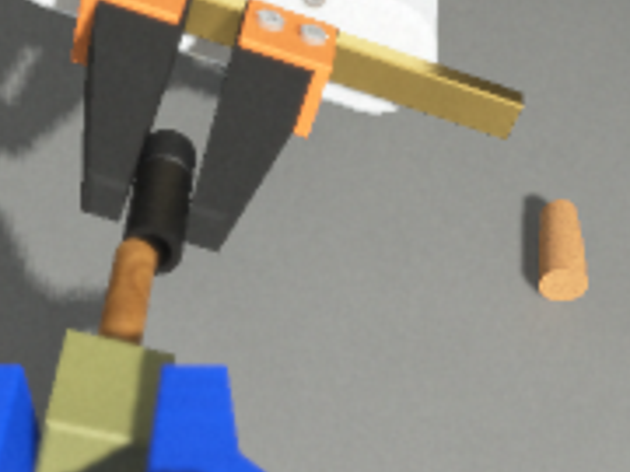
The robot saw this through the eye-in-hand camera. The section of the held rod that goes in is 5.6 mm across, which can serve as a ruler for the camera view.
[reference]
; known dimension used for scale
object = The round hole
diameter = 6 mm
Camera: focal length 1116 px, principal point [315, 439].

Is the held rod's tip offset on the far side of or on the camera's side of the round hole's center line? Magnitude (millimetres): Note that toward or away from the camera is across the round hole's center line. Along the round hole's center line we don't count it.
Camera's side, 7 mm
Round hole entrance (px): [151, 251]
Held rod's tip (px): [135, 256]
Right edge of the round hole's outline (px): [171, 255]
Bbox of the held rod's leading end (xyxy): [114, 239, 156, 272]
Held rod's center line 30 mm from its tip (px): [105, 417]
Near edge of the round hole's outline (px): [154, 235]
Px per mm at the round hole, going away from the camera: 5.4
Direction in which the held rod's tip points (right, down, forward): [0.01, -0.73, 0.68]
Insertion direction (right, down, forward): [0.01, -0.73, 0.68]
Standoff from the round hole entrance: 11 mm
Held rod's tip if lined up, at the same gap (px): [143, 300]
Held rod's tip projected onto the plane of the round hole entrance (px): [144, 207]
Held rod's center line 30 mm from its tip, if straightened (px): [105, 417]
